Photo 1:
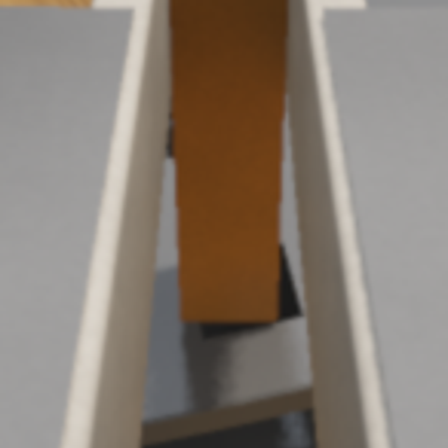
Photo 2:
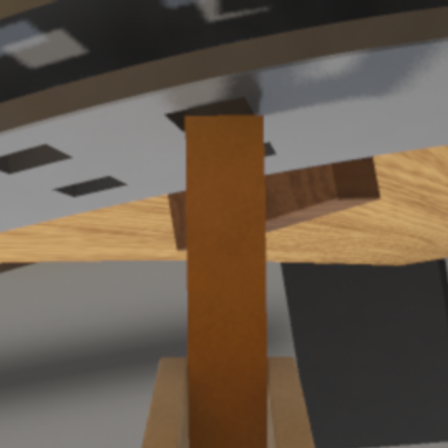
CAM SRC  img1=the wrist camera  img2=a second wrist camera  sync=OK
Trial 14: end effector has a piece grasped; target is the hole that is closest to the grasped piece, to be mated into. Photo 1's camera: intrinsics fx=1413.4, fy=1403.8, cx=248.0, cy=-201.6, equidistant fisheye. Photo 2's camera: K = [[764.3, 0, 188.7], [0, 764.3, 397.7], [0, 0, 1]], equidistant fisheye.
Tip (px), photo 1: (228, 284)
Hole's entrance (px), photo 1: (244, 290)
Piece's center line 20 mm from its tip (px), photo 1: (228, 170)
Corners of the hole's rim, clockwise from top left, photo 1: (187, 264), (283, 242), (303, 316), (203, 339)
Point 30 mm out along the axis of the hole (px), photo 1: (202, 119)
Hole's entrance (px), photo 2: (211, 115)
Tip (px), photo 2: (224, 125)
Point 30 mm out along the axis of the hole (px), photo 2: (245, 309)
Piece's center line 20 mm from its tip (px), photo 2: (226, 256)
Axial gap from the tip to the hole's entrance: 2.0 mm
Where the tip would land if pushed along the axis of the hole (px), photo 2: (222, 112)
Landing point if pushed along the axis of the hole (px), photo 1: (231, 294)
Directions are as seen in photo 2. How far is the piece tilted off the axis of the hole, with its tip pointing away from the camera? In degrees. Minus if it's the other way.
-1
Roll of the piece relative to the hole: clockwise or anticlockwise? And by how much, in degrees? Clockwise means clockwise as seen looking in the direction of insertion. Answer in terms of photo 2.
10° clockwise
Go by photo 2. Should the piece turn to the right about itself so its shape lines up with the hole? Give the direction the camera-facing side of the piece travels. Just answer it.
No
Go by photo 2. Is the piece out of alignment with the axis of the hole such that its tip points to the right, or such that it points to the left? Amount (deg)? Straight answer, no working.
9° right
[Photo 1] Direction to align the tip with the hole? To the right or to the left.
Right
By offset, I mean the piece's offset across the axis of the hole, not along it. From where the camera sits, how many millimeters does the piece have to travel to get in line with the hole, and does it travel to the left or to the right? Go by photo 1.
1.7 mm, to the right
